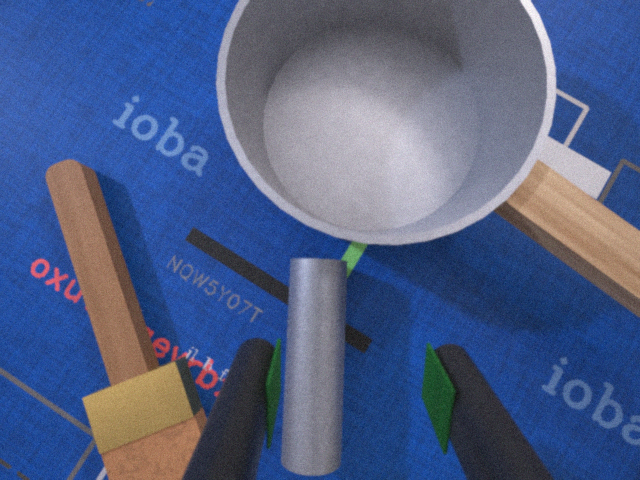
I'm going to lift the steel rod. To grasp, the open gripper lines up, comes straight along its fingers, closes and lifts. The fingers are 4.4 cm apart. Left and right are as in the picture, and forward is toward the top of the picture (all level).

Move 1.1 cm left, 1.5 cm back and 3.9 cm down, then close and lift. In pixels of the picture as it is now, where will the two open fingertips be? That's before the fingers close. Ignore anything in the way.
(263, 381) and (371, 385)

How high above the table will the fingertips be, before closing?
3.3 cm

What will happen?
The fingers miss it, and close on air.

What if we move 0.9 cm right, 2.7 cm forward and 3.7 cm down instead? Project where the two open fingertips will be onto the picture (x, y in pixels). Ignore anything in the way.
(313, 277) and (419, 280)

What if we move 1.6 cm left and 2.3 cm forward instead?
(232, 290) and (372, 294)

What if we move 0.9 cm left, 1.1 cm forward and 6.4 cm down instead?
(277, 311) and (369, 314)

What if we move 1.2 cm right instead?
(319, 366) and (463, 370)

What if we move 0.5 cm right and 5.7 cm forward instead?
(299, 184) and (435, 187)

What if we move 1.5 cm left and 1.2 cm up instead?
(220, 375) and (379, 380)

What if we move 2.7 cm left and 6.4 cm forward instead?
(200, 164) and (335, 168)

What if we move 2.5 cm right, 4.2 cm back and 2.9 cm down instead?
(354, 464) and (472, 467)
